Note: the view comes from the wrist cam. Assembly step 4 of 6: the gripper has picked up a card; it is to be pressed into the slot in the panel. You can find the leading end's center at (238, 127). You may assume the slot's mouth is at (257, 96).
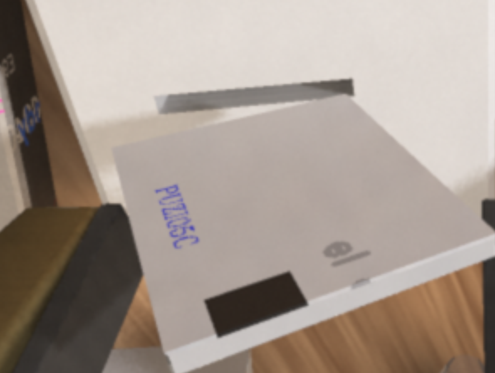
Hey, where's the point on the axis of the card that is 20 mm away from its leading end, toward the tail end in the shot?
(297, 217)

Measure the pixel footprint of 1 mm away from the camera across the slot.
7.2

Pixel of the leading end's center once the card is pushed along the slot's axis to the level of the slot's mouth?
(251, 71)

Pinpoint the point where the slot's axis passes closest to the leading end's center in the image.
(246, 155)

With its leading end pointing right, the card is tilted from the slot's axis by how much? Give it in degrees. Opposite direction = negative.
-18

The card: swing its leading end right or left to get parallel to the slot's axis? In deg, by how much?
18 degrees right

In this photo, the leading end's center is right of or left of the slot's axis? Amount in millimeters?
1.3 mm left

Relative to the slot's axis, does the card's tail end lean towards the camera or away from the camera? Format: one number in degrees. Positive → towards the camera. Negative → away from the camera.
8

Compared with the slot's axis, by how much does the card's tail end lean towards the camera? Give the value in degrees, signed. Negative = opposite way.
8

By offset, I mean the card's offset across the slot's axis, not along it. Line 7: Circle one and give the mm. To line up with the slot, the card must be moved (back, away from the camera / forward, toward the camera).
Back, away from the camera, 3.1 mm
